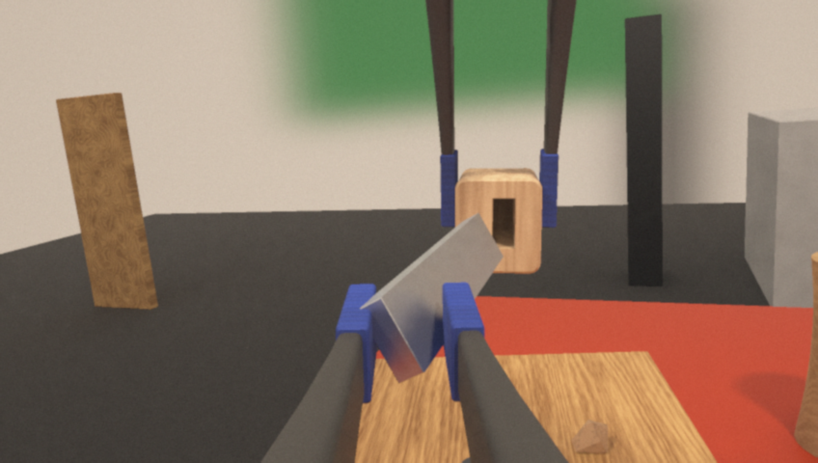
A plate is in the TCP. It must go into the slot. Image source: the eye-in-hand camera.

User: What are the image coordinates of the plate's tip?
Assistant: [483, 238]
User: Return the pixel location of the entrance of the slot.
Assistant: [503, 223]
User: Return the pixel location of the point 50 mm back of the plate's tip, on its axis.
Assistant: [444, 281]
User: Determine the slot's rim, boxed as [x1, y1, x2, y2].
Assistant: [491, 198, 515, 248]
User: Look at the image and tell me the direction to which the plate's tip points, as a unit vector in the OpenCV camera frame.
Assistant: [0.30, -0.20, 0.93]
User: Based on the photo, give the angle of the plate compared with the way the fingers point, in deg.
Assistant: 18°
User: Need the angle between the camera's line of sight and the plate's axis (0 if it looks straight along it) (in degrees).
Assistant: 17°
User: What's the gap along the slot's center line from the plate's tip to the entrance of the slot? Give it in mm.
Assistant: Unclear from nearly end-on: roughly 20 to 44 mm. A side view would settle it.
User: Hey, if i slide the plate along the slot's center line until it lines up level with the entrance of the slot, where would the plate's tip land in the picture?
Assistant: [485, 223]
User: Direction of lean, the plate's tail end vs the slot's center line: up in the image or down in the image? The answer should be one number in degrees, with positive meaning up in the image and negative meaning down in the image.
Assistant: -1
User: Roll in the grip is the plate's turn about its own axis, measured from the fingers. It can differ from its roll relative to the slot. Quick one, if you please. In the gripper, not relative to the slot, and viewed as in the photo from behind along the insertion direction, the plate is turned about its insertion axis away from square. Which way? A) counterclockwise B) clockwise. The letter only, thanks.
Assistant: A
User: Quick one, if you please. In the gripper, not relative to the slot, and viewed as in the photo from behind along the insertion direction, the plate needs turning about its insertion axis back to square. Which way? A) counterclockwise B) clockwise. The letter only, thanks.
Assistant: B
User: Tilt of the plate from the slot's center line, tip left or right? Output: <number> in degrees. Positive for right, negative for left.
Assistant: 10
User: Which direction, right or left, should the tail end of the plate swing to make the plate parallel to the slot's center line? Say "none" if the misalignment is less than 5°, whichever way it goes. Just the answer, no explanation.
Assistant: Right
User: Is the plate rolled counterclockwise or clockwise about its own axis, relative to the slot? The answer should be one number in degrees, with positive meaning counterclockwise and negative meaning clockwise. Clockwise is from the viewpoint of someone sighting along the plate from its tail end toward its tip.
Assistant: 30
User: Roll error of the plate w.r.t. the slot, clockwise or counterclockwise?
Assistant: Counterclockwise
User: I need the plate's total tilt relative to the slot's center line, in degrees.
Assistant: 10°
